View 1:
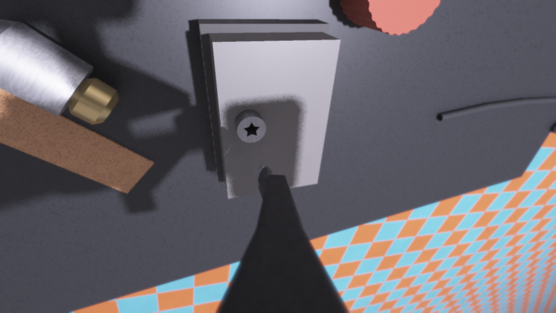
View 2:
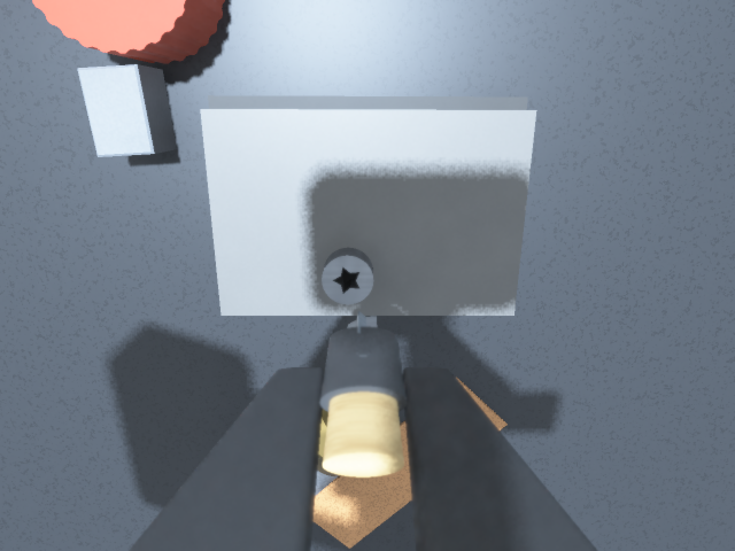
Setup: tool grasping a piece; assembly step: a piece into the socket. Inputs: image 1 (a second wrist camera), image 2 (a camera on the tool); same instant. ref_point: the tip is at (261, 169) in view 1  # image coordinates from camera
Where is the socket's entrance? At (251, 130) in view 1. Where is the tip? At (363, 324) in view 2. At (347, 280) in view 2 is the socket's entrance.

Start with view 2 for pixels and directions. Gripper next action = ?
Move the piece 4.0 mm left and 1.1 mm to the near side. Then push it straight in.
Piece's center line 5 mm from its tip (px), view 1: (264, 177)
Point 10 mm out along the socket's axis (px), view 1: (256, 141)
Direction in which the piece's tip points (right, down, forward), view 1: [-0.28, -0.55, 0.78]
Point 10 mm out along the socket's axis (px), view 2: (346, 295)
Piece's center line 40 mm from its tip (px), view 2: (363, 456)
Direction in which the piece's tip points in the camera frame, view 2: [-0.01, -0.32, 0.95]
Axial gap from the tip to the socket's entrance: 23.1 mm
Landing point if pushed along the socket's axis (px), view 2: (363, 285)
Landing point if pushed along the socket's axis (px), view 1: (249, 138)
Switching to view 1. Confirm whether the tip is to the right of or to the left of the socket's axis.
Left
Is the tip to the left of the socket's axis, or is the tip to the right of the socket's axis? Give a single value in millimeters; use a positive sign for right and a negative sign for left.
-2.4
